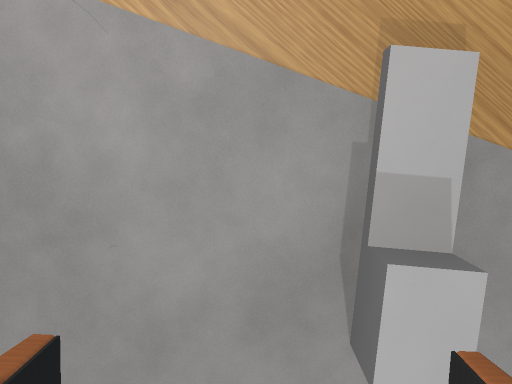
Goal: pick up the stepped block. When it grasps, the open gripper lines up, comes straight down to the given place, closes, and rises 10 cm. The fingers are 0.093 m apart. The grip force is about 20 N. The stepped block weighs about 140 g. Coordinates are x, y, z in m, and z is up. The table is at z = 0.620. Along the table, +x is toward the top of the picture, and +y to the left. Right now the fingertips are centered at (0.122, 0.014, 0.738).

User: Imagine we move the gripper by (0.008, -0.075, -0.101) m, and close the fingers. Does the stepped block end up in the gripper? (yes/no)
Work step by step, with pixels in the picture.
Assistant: Open fingertips: (317, 241) and (509, 248)
Their height above the table: 0.016 m
Way in: clear.
The fingers overlap it by 0.028 m from their tips.
Width at the pads: 0.041 m
Once gripped, the pads press on it head-on.
Weight: about 140 g
Center of mass: (412, 259), 0.003 m horizontally from the middle of where it's gripped
The pads can hold that.
Answer: yes
